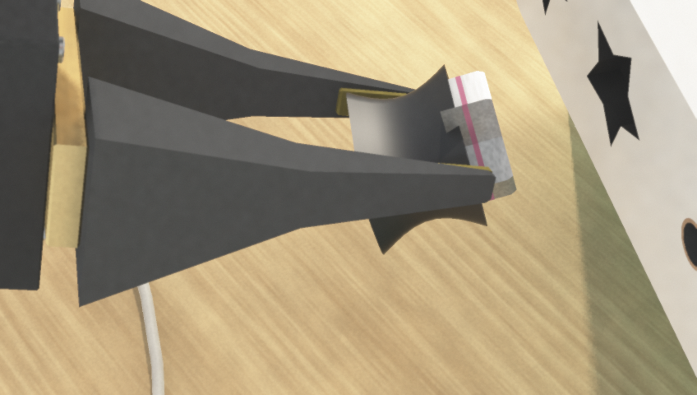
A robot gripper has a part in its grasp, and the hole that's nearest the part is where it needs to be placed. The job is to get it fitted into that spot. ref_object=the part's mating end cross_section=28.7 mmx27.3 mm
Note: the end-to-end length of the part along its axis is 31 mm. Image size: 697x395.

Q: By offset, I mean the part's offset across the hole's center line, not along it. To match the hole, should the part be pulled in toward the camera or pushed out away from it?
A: Pulled in

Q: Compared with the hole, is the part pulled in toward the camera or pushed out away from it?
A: Pushed out

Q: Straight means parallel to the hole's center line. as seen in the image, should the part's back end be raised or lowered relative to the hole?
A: it should be raised.

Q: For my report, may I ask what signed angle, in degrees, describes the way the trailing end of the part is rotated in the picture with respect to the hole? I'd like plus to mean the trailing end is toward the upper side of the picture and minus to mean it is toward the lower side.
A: -4°

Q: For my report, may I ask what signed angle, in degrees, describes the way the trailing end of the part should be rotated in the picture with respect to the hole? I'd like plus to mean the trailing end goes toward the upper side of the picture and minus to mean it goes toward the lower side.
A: +4°

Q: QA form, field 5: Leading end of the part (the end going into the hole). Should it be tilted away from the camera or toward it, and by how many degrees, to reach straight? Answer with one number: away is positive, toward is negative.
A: 15°

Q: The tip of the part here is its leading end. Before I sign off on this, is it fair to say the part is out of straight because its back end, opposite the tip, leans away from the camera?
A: Yes

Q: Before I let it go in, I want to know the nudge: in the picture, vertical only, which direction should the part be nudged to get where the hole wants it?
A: Up
